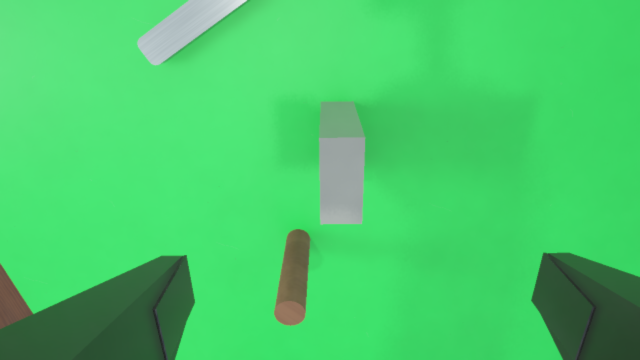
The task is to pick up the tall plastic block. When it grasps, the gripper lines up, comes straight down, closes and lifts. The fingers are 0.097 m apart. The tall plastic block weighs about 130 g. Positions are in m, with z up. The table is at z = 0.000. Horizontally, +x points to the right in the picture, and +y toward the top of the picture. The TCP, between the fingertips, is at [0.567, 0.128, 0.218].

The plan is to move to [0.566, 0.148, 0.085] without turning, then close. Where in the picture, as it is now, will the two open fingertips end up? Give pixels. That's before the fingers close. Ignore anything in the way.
[258, 106] and [426, 104]

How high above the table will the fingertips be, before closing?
0.085 m

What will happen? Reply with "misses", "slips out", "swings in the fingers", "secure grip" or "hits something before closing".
misses
